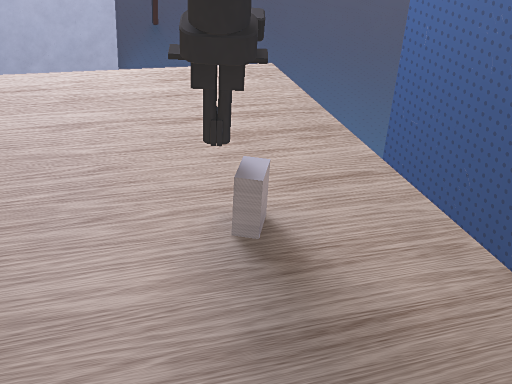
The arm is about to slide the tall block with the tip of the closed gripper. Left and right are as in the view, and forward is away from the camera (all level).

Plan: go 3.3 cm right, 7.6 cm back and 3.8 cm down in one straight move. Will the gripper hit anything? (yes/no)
yes
